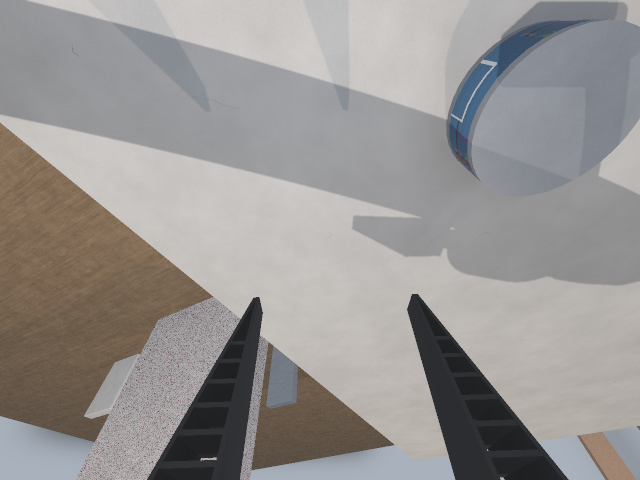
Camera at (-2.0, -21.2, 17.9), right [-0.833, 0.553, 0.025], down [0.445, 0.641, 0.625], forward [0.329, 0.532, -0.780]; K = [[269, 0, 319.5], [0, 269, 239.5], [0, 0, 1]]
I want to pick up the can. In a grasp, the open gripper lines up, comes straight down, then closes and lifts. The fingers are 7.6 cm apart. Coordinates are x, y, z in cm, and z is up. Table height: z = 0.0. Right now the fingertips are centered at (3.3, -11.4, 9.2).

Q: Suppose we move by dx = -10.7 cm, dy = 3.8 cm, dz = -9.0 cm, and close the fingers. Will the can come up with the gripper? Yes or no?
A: No

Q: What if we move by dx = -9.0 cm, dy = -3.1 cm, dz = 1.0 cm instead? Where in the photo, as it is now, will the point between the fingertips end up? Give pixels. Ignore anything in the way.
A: (532, 170)

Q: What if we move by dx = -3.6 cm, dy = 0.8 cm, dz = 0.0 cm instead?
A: (407, 284)

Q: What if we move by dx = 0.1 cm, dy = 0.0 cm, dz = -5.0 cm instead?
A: (329, 242)

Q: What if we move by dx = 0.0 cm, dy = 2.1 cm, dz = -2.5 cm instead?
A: (350, 288)
